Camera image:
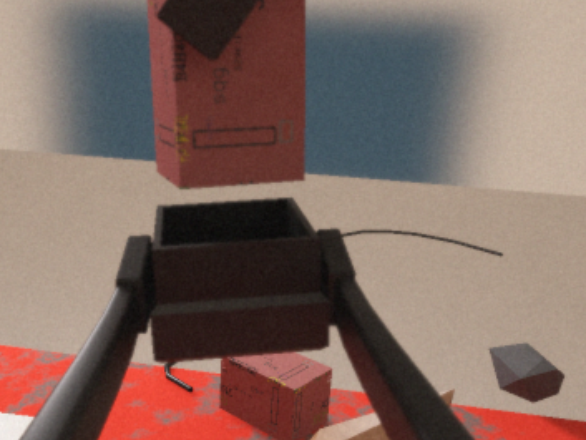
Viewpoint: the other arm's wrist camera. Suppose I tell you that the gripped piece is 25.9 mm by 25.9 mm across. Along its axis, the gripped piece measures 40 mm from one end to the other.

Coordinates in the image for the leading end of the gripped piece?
(226,176)
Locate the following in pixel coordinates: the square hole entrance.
(230,220)
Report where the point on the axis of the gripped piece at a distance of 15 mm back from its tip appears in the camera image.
(224,105)
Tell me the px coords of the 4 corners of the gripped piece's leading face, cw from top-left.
(156,172), (263,165), (304,180), (180,189)
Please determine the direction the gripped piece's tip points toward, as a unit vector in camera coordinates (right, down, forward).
[0.02, 0.97, 0.25]
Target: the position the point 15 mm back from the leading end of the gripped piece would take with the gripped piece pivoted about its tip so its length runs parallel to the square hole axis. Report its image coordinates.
(223,105)
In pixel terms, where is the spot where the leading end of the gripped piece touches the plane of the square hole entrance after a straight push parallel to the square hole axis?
(228,212)
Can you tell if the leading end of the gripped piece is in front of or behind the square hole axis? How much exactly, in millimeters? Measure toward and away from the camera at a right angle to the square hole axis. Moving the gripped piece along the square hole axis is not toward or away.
6 mm behind
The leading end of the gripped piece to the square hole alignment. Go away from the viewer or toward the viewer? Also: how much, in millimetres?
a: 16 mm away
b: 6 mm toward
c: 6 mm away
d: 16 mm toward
b
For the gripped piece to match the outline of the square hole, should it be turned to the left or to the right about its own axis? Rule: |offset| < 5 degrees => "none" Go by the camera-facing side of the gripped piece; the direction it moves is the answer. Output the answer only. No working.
left
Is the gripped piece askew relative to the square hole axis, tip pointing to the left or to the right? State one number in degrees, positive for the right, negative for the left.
-1
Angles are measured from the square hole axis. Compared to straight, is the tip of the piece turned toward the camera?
Yes
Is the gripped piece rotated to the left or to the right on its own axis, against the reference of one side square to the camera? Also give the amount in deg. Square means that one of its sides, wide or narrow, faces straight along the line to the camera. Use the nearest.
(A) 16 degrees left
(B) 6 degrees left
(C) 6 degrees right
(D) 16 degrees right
D
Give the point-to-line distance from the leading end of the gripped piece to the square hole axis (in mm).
6
